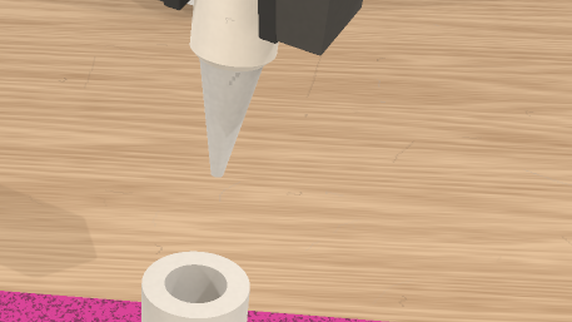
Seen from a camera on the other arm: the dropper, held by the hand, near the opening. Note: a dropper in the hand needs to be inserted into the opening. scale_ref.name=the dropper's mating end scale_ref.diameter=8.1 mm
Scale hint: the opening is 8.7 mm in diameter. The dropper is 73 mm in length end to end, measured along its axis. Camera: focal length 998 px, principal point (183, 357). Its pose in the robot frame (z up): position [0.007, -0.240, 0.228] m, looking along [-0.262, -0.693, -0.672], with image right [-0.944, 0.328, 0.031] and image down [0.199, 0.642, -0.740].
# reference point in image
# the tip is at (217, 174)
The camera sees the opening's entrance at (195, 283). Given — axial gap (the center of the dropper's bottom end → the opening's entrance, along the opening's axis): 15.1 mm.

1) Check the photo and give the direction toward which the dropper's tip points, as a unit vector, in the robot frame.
[0.07, 0.01, -1.00]

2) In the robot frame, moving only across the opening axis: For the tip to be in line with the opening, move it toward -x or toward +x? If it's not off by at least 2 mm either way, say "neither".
+x

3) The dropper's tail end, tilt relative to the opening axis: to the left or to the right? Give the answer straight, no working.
Right

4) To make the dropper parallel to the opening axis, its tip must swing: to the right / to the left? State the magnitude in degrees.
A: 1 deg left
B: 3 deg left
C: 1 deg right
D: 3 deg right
D

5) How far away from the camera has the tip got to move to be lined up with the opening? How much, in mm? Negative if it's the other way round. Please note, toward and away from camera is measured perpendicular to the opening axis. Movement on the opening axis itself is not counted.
-4.2

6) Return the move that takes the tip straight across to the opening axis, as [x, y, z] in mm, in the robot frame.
[3.5, 3.1, 0.0]

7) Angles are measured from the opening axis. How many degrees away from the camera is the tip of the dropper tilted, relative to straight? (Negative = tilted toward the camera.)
-2°

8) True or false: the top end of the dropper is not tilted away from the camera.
False

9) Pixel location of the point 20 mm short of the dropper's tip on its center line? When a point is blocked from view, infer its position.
(236, 26)

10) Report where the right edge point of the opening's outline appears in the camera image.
(227, 285)

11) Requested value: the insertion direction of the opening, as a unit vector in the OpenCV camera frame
[-0.03, 0.74, 0.67]

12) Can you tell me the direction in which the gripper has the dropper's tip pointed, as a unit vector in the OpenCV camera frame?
[-0.09, 0.76, 0.65]

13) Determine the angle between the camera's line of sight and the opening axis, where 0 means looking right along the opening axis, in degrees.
52 deg

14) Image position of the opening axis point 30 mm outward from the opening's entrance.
(205, 84)

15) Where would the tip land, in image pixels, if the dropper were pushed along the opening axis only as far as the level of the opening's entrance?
(211, 266)

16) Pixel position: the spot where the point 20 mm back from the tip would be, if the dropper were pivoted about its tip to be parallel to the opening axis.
(226, 28)
